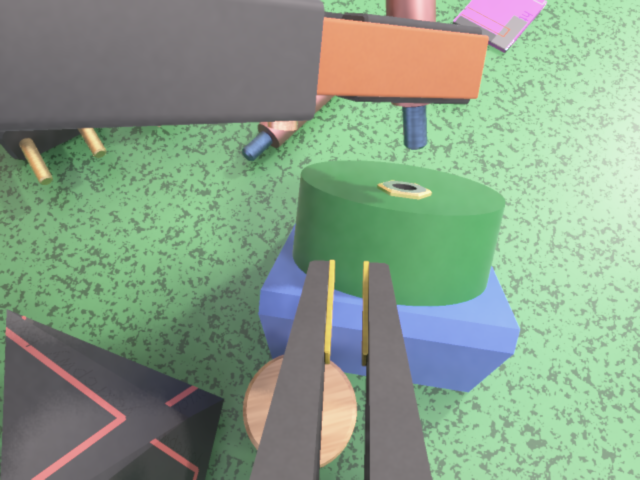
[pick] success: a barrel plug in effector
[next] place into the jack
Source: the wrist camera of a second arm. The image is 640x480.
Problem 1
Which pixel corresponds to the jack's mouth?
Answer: (404, 187)
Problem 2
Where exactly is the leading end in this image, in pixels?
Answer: (415, 147)
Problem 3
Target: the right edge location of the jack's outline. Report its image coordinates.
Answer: (417, 188)
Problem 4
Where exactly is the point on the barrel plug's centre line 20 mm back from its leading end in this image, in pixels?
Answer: (412, 60)
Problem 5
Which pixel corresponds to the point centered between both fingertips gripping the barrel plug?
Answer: (433, 60)
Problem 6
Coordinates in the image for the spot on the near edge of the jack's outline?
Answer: (404, 189)
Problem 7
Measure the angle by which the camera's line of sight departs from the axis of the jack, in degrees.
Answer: 76.9
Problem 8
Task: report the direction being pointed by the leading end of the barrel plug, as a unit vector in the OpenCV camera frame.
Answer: [0.10, 0.89, 0.44]
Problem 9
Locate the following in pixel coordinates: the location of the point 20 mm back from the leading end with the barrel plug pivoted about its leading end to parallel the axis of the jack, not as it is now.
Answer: (430, 59)
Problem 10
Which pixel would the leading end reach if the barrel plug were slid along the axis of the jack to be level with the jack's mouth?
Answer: (408, 189)
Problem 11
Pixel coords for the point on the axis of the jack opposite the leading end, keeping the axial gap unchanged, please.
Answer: (411, 145)
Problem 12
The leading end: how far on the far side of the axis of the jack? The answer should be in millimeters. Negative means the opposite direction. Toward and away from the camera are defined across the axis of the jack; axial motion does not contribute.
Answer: -1.8
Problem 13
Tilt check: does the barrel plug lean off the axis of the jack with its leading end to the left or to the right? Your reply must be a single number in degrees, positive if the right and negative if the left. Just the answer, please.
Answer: 11.0
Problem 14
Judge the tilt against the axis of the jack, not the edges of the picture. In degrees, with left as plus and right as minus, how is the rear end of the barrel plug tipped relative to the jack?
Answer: +11.0°
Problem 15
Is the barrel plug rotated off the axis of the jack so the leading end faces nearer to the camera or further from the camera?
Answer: further
